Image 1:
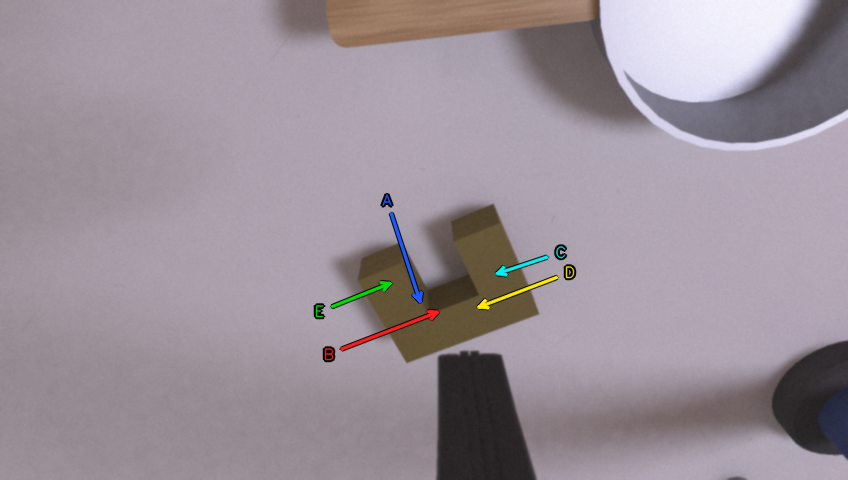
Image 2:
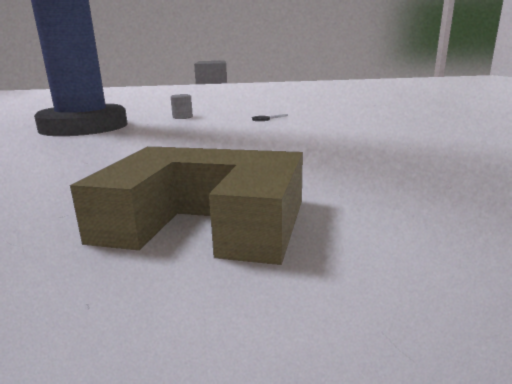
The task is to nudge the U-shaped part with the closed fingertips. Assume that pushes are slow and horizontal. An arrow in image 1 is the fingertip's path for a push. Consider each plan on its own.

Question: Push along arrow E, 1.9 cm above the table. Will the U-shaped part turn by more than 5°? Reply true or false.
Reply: true

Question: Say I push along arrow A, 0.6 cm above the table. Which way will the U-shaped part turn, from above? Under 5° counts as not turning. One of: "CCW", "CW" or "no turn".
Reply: CCW

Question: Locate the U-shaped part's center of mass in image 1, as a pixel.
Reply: [451, 290]

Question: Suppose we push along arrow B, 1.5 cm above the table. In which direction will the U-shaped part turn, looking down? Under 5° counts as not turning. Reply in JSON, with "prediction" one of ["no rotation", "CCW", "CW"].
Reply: {"prediction": "CCW"}
